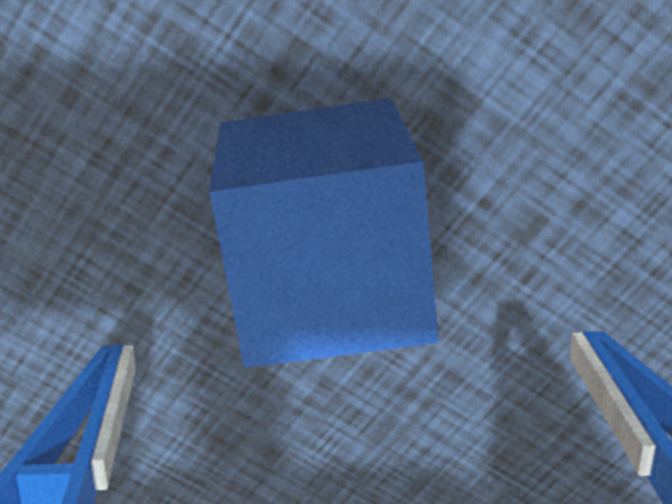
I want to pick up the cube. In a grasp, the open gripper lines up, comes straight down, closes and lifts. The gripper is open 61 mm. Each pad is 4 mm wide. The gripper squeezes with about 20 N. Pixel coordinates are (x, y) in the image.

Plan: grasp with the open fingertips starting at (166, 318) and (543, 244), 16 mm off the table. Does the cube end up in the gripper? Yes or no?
Yes
